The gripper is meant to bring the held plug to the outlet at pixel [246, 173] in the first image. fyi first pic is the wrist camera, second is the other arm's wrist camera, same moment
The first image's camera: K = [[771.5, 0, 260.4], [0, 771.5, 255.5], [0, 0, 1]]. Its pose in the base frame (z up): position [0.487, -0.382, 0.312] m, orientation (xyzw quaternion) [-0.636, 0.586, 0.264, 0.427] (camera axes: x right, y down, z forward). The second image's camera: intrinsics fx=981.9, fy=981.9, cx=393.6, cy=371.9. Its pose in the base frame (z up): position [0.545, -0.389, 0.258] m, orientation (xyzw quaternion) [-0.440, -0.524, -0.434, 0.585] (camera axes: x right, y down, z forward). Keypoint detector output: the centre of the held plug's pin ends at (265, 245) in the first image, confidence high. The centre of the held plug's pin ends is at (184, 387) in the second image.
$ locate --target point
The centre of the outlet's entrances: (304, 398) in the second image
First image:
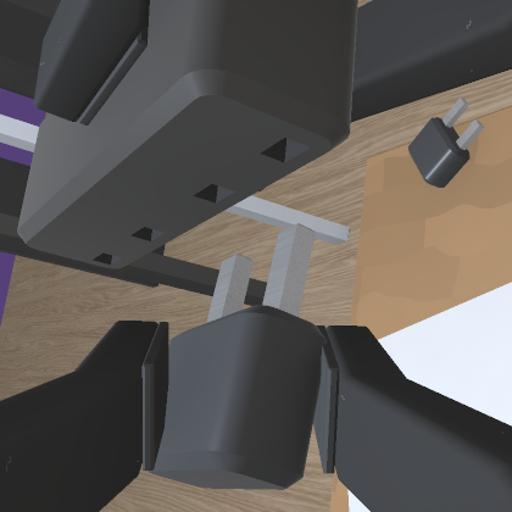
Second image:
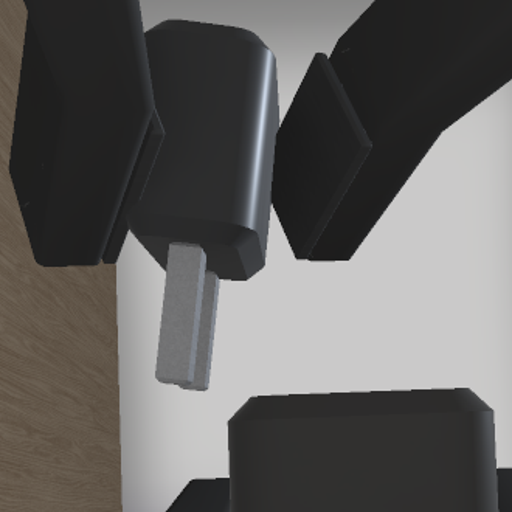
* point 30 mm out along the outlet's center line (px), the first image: (227, 354)
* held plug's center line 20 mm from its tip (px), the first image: (243, 343)
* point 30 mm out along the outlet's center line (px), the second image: (295, 148)
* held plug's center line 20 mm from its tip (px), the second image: (199, 243)
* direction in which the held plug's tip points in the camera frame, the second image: [-0.09, 0.99, -0.06]
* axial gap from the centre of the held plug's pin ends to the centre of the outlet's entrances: 3 mm
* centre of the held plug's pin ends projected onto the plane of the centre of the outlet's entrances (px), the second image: (184, 406)
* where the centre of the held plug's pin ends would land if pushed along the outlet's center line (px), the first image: (267, 232)
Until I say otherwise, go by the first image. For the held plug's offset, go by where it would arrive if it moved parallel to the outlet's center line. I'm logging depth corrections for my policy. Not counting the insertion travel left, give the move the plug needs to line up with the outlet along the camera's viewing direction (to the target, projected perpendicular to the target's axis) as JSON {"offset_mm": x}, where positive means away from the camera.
{"offset_mm": -26}
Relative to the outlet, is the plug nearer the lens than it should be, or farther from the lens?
Farther
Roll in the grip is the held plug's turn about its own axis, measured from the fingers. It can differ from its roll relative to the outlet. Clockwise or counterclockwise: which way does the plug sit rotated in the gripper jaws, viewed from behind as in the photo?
Clockwise
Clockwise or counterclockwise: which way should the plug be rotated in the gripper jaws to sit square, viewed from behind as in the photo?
Counterclockwise
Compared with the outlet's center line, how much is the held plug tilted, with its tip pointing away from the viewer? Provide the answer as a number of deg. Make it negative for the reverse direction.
+4
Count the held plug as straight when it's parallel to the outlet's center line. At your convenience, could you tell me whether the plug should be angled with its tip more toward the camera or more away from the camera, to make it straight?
Toward
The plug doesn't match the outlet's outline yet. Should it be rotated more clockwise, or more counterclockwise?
It should be rotated more clockwise.
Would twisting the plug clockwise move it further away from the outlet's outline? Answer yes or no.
No
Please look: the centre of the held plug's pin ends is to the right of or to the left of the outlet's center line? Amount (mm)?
right, 5 mm
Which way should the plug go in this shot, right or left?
It should go left.
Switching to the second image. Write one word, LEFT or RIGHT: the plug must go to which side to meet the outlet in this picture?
RIGHT
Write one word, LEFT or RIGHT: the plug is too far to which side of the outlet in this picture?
LEFT
